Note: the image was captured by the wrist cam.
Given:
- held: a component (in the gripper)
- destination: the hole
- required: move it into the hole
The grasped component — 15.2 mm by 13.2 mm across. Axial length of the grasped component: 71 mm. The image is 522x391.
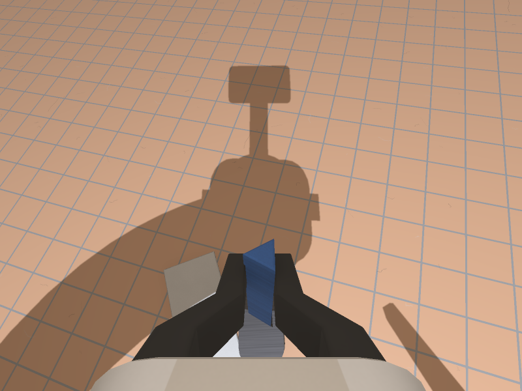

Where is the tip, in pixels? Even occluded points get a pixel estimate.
[263, 313]

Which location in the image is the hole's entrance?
[264, 313]

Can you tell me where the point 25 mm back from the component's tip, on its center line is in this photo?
[263, 297]

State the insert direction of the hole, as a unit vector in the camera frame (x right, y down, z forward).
[0.10, 0.42, 0.90]

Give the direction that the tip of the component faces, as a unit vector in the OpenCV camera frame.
[0.00, 0.67, 0.74]

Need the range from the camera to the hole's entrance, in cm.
19.0 cm

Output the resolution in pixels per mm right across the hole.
1.6

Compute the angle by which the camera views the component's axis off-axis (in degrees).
19

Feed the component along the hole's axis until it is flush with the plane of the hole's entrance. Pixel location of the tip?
[264, 313]

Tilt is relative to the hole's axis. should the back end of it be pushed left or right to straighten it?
left

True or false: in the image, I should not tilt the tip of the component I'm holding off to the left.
True

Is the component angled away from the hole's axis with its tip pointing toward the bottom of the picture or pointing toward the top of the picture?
Down
